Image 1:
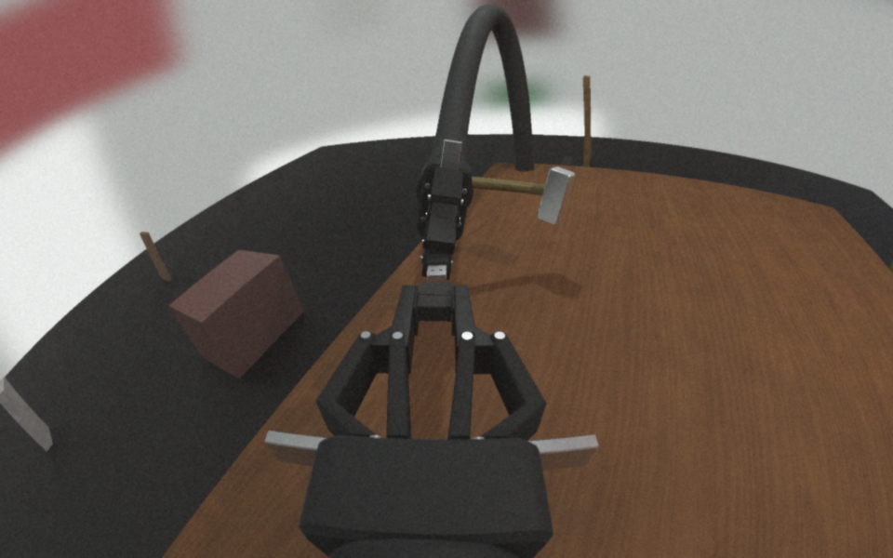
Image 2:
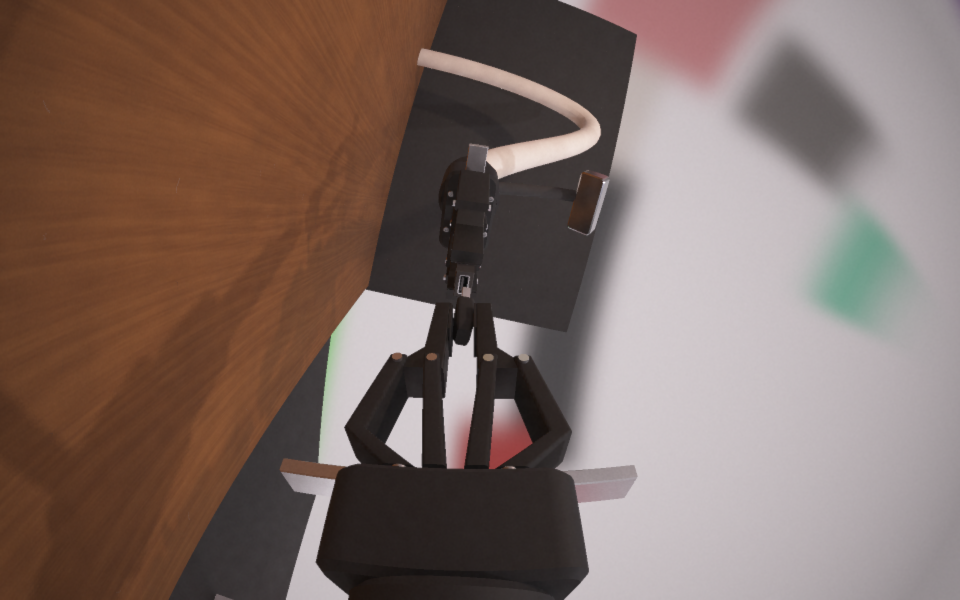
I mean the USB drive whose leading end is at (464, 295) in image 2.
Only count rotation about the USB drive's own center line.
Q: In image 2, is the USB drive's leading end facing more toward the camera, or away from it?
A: Away

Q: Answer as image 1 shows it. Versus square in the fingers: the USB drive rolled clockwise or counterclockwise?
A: Counterclockwise

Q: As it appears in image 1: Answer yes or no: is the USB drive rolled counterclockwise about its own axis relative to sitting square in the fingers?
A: Yes

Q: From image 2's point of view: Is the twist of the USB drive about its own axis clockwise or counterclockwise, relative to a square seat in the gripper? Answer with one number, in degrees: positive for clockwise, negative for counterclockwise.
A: 12
